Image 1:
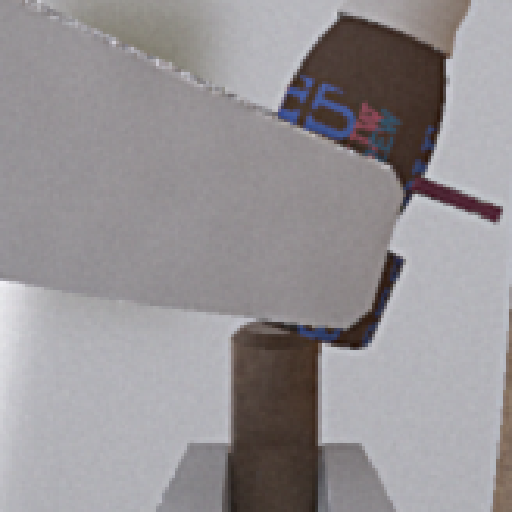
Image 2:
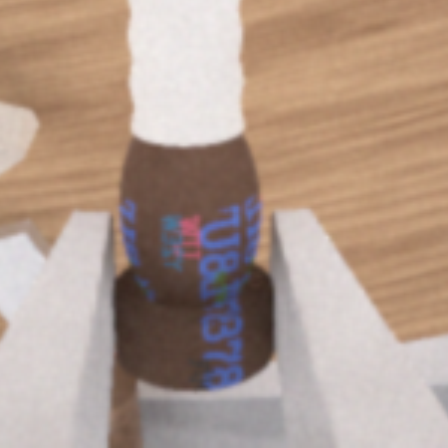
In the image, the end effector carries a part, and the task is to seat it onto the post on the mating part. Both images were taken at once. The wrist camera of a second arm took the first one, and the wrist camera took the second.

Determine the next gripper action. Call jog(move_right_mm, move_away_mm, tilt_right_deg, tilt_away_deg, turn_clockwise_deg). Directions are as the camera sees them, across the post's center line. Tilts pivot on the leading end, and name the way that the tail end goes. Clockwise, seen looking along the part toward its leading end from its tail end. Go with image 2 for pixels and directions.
jog(-13.2, 0.3, -1, -22, 0)
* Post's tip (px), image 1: (275, 326)
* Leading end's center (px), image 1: (281, 310)
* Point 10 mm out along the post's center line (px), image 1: (276, 247)
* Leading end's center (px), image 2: (195, 350)
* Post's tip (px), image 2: (95, 374)
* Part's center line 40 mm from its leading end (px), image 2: (186, 67)
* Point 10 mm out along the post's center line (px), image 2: (89, 331)
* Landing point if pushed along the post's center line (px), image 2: (195, 371)
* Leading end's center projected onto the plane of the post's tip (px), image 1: (281, 353)
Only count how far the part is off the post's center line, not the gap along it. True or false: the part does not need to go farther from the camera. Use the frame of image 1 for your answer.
False
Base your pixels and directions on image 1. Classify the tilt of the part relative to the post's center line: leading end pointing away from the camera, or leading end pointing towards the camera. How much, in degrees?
Towards, 1 degree
